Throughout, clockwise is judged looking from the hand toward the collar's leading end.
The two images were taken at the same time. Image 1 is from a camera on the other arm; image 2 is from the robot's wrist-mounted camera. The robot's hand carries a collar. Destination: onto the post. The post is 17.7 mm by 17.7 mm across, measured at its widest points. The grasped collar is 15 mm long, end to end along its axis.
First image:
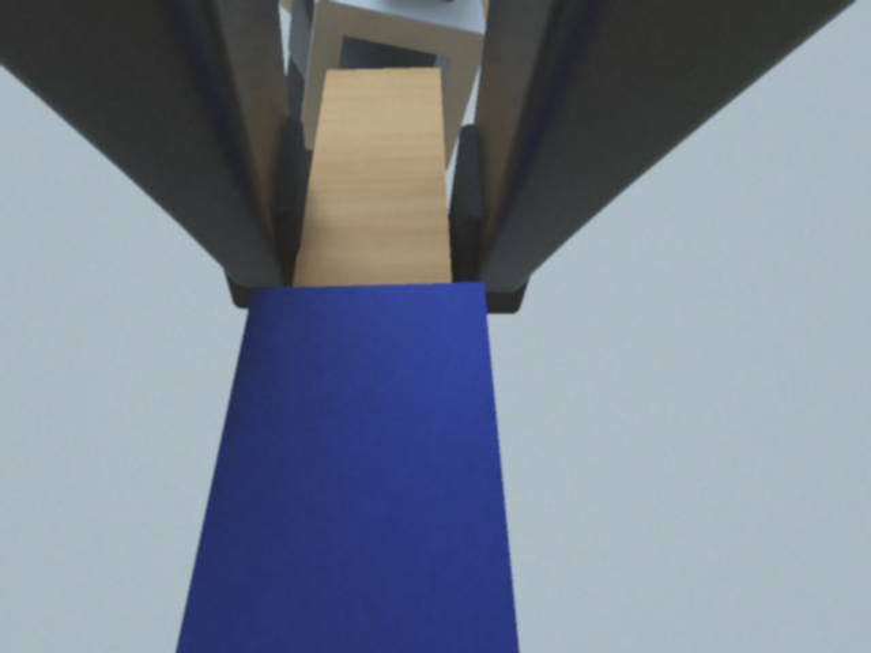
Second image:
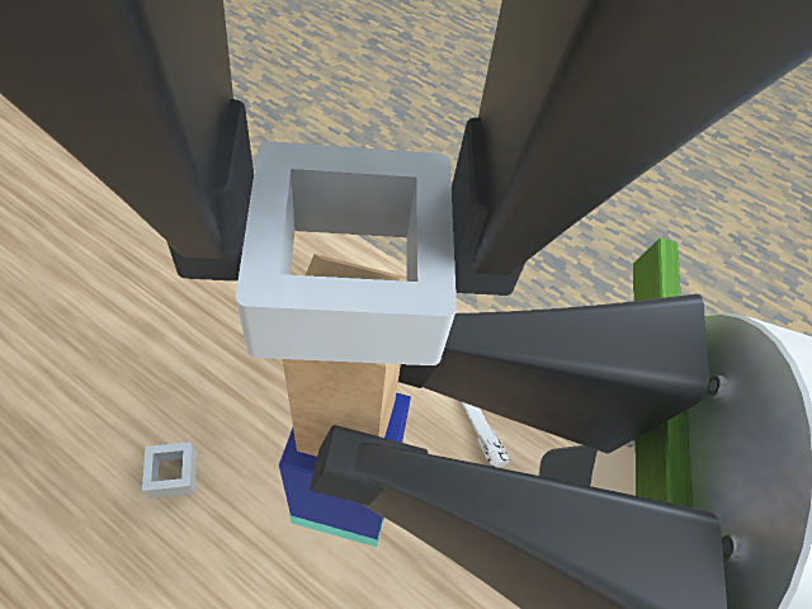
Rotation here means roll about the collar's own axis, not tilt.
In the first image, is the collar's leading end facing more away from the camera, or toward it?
toward
